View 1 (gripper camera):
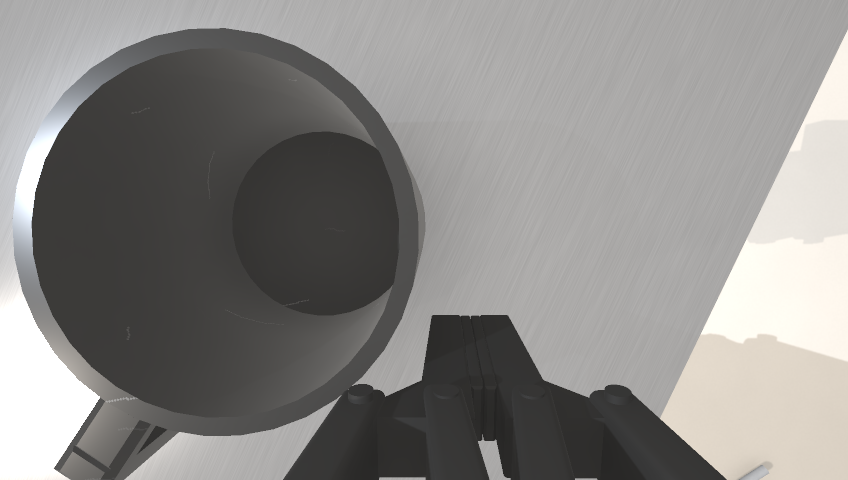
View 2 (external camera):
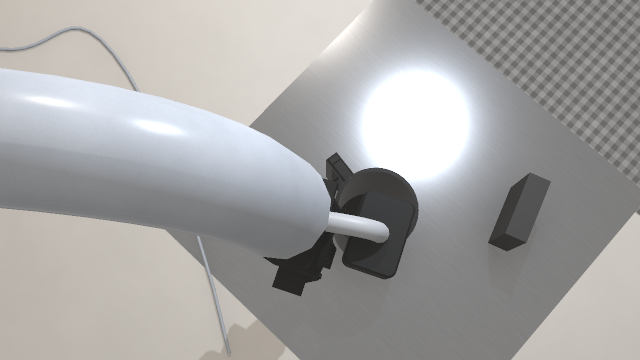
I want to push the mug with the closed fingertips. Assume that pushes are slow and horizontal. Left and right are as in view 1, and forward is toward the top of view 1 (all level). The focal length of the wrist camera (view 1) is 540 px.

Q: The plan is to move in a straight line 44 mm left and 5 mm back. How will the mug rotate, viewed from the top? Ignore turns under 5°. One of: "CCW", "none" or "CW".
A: CW
